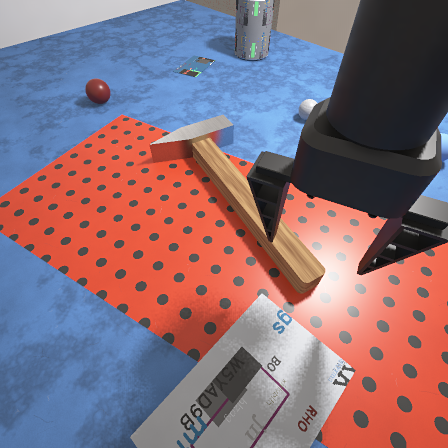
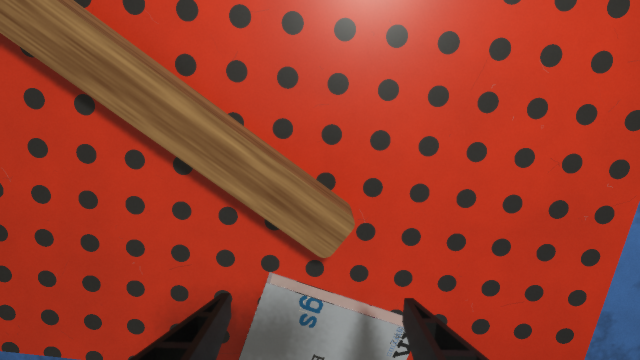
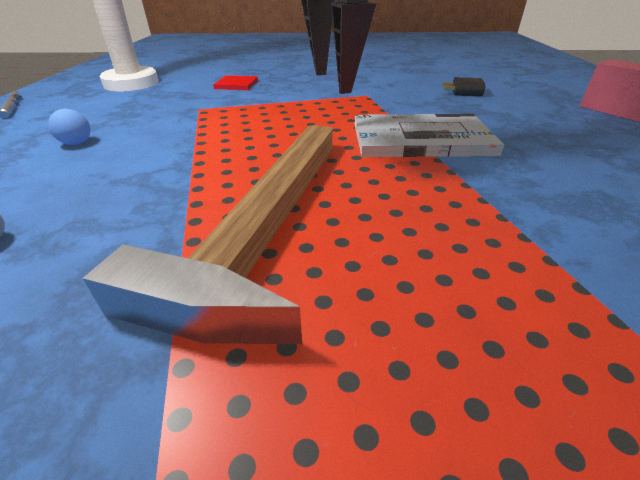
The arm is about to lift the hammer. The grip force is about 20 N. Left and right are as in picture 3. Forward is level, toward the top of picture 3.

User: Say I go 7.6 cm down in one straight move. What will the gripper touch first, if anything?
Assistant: The table
